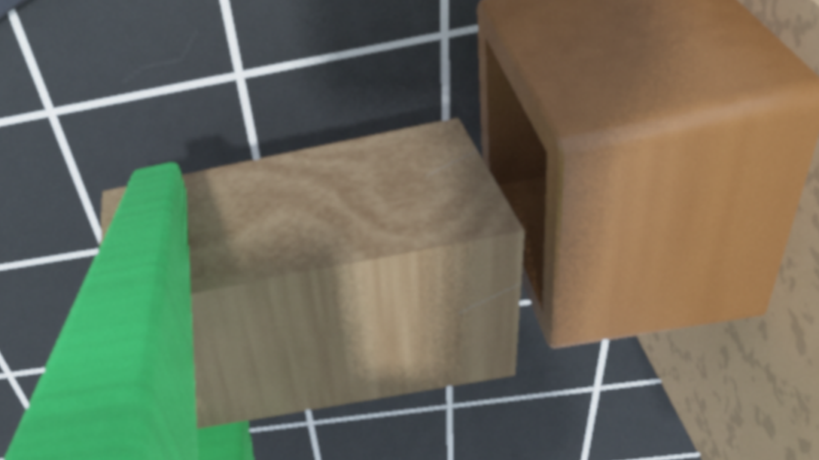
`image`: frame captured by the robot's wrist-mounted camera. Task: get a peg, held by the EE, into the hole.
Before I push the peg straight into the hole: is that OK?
Not yet. Swing the peg's back end 5 degrees away from the viewer, pivoting on its tip. Roll it 2 degrees clockwise, as seen from its back end. Move the peg 9.5 mm toward the top of the picture and 5.9 mm toward the viewer. Then guide it straight in.
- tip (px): (486,244)
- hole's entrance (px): (513,172)
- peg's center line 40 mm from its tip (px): (222,294)
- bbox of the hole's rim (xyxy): [485, 36, 547, 311]
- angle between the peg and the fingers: 86 degrees
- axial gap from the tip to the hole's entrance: 4.5 mm
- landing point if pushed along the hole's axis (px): (517,238)
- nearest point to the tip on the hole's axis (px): (480,179)
